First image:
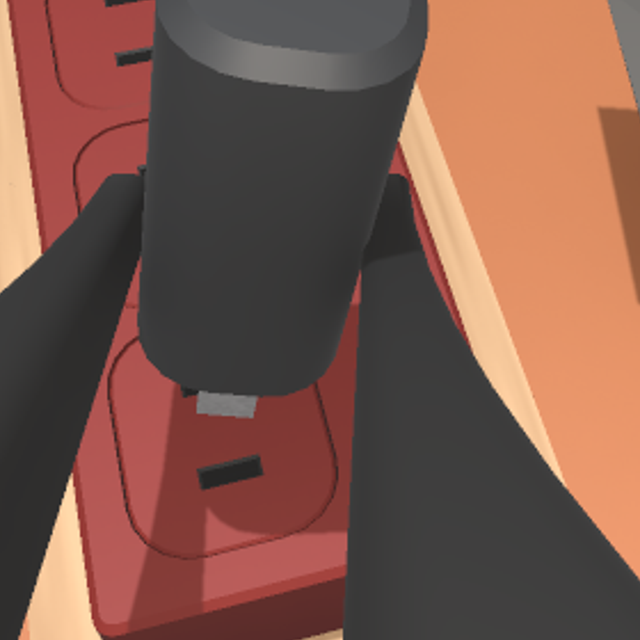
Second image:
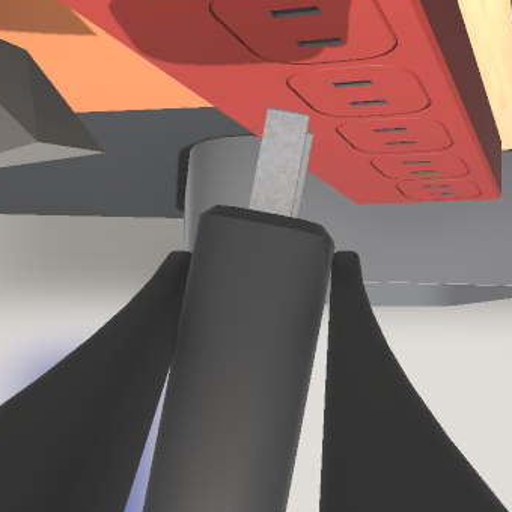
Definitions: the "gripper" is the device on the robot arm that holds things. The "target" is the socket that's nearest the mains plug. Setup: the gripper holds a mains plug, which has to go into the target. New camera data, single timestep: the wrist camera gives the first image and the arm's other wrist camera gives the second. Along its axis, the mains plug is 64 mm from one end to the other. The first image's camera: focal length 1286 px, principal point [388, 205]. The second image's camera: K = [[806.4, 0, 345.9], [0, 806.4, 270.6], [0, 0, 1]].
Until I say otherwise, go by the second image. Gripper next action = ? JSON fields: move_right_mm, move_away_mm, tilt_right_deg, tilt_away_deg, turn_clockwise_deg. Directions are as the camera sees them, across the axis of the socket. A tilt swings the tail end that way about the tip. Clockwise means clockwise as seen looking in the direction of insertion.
{"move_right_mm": 2.3, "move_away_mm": -1.0, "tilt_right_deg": 10, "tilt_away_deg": -3, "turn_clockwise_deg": -15}
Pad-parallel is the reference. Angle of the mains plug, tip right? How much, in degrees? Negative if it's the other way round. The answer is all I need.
+10
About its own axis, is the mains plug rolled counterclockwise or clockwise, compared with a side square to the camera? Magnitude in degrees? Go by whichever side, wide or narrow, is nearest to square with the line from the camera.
Counterclockwise, 6°
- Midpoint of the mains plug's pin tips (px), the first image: [228, 362]
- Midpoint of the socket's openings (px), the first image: [220, 425]
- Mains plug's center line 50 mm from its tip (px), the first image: [279, 58]
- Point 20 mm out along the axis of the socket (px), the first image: [202, 346]
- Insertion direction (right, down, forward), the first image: [-0.01, 0.58, 0.82]
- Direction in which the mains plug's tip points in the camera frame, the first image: [-0.18, 0.61, 0.77]
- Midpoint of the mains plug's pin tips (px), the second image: [292, 120]
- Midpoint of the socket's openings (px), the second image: [308, 28]
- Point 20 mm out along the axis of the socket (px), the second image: [306, 151]
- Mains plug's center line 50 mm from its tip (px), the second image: [233, 432]
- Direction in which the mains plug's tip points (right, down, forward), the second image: [0.18, -0.98, 0.04]
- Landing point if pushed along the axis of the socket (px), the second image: [293, 30]
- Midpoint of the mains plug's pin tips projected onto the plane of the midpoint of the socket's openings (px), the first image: [240, 419]
